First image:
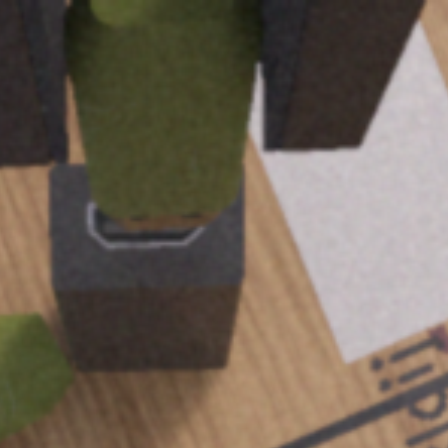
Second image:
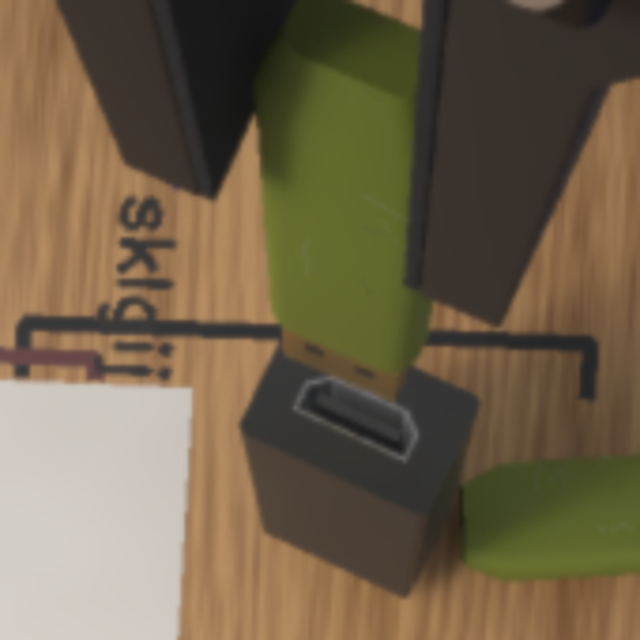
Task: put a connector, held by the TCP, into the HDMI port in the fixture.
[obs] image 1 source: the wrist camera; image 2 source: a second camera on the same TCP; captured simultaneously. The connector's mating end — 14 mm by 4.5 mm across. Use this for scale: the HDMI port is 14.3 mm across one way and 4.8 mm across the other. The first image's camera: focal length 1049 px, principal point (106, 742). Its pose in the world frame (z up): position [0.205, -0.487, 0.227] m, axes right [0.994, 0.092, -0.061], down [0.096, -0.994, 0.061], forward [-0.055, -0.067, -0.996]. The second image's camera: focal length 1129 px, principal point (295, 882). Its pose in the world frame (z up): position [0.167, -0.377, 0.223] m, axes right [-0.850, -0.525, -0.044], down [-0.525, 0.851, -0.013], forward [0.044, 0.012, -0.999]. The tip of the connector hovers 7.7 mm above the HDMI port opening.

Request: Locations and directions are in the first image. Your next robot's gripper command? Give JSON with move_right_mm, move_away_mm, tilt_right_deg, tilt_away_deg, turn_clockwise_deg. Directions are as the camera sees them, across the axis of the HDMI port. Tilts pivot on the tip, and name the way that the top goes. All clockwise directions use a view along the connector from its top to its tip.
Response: {"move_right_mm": -2.4, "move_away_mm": 1.8, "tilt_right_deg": 0, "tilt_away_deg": 3, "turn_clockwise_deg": 1}
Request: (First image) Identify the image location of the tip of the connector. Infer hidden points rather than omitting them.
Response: (165, 210)
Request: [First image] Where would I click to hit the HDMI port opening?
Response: (146, 224)
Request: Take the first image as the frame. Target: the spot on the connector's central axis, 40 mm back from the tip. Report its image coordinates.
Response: (163, 28)
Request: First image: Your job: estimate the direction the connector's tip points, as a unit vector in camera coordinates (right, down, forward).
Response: [0.06, -0.11, 0.99]
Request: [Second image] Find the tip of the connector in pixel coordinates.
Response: (347, 363)
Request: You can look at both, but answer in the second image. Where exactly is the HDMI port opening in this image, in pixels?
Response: (359, 414)
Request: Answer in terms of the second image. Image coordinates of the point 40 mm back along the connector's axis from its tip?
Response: (359, 103)
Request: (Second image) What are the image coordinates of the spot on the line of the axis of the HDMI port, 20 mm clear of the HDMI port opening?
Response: (361, 332)
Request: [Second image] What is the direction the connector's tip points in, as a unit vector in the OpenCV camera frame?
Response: [0.02, 0.06, 1.00]
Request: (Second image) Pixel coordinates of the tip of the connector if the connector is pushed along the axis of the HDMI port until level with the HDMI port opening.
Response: (347, 393)
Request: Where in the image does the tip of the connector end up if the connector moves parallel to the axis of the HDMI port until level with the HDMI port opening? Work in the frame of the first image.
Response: (165, 237)
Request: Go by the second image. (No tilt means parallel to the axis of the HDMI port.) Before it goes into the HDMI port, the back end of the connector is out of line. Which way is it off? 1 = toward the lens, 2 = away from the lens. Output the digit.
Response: 2
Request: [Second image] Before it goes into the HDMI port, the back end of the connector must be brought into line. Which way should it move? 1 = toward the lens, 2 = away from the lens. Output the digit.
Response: 1
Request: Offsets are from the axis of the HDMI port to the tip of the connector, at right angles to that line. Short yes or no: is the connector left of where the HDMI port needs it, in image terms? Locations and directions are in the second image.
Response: Yes
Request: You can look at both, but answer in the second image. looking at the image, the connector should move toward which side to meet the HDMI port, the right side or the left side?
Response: the right side
